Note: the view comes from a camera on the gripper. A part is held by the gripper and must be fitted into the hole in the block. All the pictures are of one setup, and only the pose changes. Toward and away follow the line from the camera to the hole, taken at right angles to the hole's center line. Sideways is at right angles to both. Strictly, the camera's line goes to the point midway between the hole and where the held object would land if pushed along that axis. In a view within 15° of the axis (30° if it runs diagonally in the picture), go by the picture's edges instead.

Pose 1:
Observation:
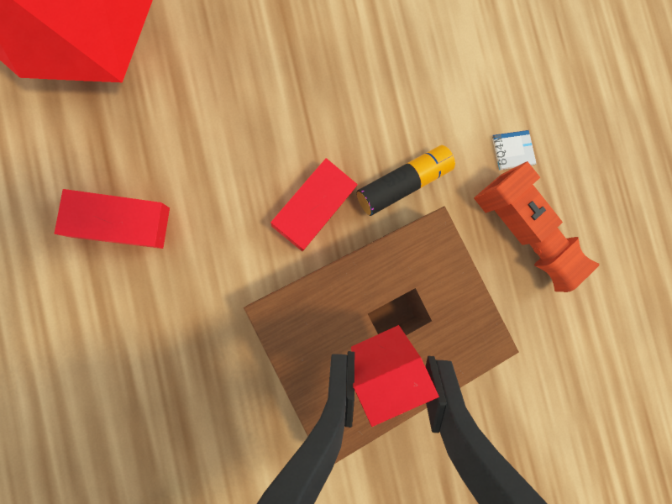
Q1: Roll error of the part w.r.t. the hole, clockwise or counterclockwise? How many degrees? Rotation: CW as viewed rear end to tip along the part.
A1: 2° clockwise
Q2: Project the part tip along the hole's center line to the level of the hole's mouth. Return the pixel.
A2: [369, 341]

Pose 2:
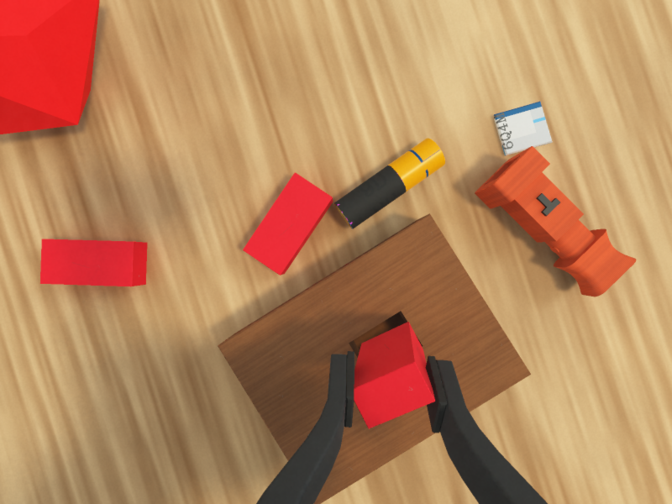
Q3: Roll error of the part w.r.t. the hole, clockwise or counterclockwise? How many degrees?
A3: 5° clockwise
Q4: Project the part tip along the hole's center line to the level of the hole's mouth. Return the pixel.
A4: [389, 341]

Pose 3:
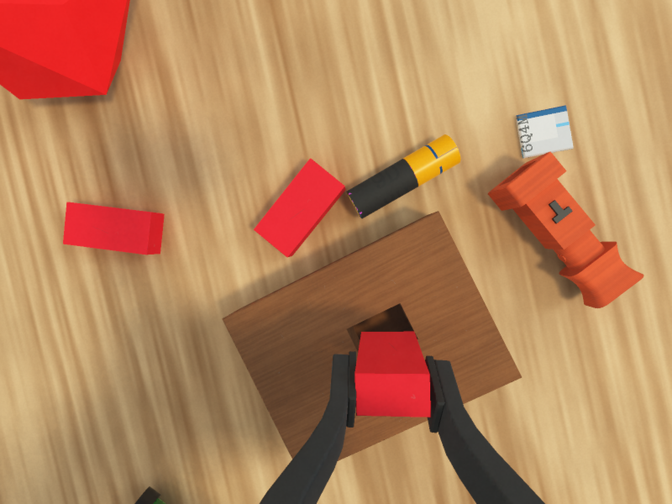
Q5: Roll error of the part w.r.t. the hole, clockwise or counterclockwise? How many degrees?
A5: 25° clockwise
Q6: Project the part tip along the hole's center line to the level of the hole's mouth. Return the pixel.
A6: [385, 338]

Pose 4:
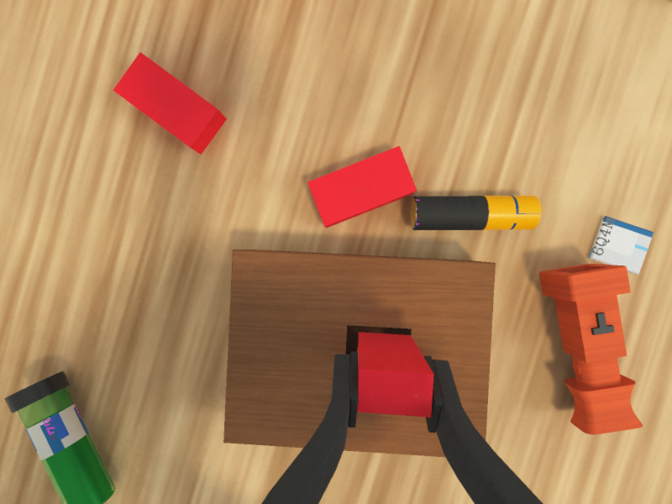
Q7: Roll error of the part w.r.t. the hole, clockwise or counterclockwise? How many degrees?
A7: 0°
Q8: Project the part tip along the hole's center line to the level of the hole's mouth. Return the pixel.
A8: [383, 348]
